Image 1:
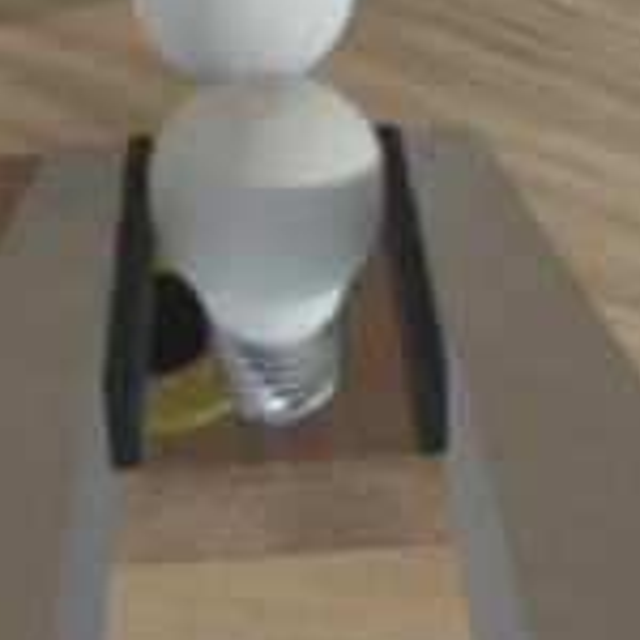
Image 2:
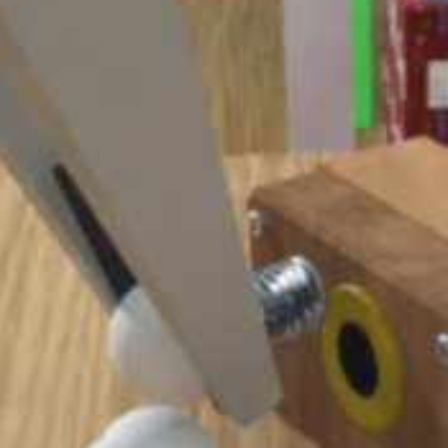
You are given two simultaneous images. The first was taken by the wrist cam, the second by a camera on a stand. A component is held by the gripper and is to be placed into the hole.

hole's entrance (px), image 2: (357, 359)
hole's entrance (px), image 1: (153, 322)
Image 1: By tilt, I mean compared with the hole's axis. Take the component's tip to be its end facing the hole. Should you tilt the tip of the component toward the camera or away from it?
away
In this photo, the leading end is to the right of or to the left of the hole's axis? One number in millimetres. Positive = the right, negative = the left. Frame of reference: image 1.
12
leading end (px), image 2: (307, 292)
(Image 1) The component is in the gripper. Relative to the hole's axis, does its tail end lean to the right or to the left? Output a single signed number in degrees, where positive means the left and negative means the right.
4
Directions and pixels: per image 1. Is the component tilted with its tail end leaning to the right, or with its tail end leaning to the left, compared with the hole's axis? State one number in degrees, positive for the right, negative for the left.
-4
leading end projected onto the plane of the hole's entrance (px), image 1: (274, 385)
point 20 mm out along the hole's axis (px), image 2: (246, 391)
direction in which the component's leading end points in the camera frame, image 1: [0.03, 0.72, 0.70]
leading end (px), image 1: (275, 370)
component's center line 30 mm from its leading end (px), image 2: (145, 351)
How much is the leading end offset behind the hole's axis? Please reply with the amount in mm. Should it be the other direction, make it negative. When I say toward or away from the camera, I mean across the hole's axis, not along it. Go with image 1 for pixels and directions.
-7
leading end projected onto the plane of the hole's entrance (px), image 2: (320, 288)
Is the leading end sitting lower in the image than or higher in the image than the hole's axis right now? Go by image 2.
higher
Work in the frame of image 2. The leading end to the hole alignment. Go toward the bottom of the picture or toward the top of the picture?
down
